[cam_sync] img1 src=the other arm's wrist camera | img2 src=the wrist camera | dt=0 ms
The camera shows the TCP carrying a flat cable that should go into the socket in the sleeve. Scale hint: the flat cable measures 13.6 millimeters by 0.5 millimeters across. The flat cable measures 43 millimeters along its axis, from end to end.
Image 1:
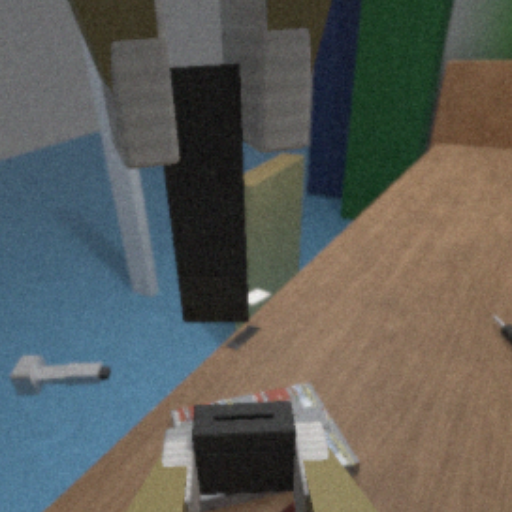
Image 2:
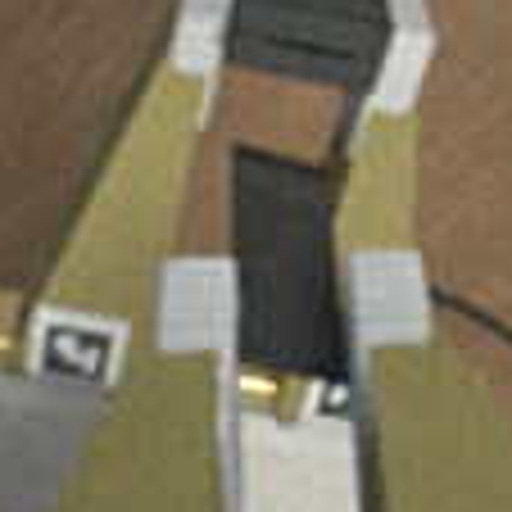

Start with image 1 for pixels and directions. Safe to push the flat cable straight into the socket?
No. Swing the flat cable's rear end 3° nearer to the camera, pivoting on its tip. Turn it 6° anticlockwise, as seen from its rear end. Move the flat cable 4.7 mm to the right and 1.5 mm further from the camera. Then guide it straight in.

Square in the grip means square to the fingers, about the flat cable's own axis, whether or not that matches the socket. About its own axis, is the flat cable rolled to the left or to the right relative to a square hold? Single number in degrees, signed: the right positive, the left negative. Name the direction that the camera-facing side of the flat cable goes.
-22
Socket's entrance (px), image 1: (243, 417)
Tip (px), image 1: (216, 322)
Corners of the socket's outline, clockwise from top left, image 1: (213, 416), (272, 413), (273, 417), (213, 420)
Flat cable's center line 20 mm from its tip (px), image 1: (207, 222)
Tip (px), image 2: (280, 155)
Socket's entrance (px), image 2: (308, 50)
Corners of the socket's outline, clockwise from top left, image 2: (263, 36), (355, 55), (352, 63), (261, 44)
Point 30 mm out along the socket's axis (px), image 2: (317, 161)
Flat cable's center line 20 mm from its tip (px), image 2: (284, 243)
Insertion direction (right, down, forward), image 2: [0.01, -0.61, 0.80]
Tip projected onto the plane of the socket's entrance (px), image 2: (276, 53)
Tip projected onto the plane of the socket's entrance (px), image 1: (224, 422)
